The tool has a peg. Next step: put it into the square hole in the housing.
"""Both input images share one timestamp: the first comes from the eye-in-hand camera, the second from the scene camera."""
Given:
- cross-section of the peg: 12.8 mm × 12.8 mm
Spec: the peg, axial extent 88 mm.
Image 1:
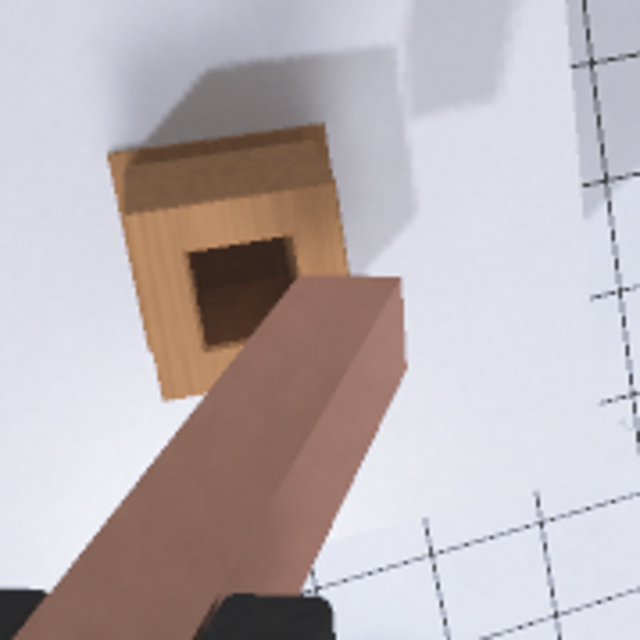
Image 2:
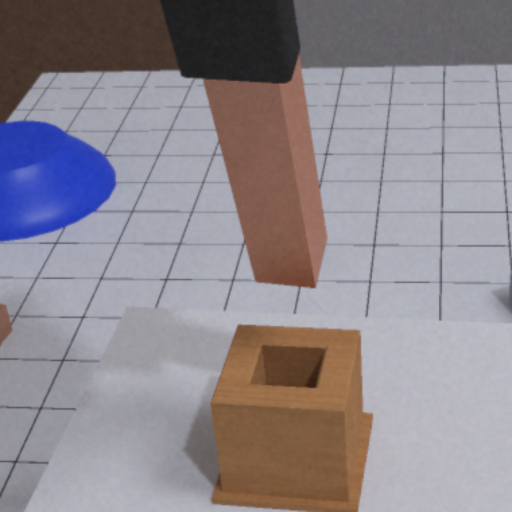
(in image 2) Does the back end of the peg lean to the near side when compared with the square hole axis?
Yes
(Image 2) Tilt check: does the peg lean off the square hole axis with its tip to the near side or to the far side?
Far side
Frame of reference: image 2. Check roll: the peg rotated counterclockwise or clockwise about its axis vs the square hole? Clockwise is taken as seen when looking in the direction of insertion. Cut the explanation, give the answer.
Clockwise
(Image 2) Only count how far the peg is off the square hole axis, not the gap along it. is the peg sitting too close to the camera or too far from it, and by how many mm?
too far from the camera, 11.2 mm
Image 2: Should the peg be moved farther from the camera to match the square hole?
No
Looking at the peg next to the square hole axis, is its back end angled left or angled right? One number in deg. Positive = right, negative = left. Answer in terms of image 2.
-4.5
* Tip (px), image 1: (354,322)
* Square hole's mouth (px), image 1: (249,292)
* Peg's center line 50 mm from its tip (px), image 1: (221,538)
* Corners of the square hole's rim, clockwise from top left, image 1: (187,253), (293,236), (308,329), (205,348)
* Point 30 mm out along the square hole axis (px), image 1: (269,375)
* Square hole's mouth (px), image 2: (287,363)
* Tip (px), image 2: (291,260)
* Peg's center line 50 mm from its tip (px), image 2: (256,89)
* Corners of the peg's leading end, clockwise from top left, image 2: (268,232), (327,238), (315,288), (255,282)
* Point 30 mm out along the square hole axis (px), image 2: (277,241)
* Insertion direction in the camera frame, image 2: [0.07, 0.81, 0.58]
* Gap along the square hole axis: 18.4 mm
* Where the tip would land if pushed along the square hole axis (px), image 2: (297,331)
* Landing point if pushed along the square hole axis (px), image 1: (334,277)
